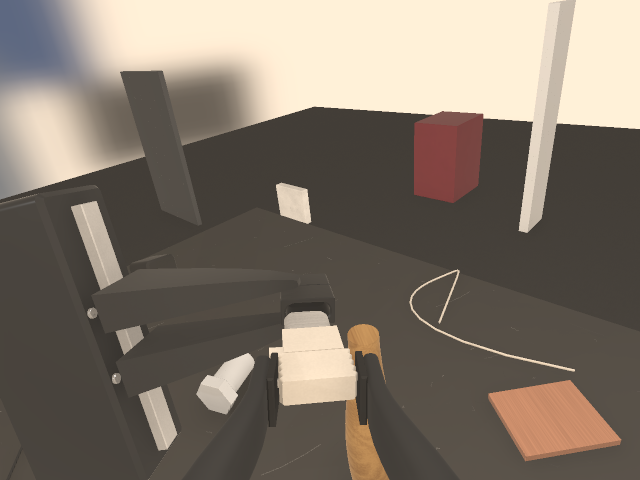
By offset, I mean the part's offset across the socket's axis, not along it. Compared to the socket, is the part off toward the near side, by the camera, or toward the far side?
Toward the near side, 5.2 mm.
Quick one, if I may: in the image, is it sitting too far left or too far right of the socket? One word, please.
left
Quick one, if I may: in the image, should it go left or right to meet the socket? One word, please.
right
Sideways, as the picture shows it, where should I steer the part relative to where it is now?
Further right
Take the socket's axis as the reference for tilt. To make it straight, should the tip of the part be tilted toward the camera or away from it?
The tip should be tilted 6° away from the camera.
